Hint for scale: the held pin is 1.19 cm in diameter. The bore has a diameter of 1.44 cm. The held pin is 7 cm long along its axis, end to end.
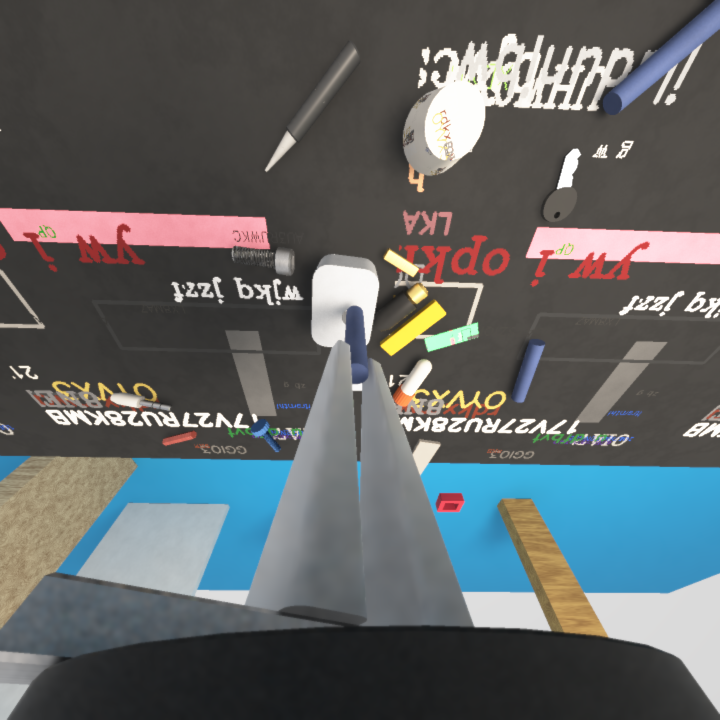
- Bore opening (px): (351, 317)
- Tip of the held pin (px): (354, 313)
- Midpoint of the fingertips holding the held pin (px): (356, 355)
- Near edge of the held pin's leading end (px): (355, 305)
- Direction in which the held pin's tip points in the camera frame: [-0.01, -0.53, 0.85]
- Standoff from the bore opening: 6.9 mm
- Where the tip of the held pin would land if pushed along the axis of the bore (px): (354, 309)
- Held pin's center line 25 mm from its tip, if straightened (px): (354, 331)
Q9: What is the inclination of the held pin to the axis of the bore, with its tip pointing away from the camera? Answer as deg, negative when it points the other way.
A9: 2
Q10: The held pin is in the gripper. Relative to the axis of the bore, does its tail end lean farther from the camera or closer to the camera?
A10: Closer
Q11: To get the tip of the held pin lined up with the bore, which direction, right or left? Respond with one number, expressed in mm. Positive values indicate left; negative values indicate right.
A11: 2.3
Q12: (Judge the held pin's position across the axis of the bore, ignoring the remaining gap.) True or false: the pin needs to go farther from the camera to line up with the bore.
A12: True
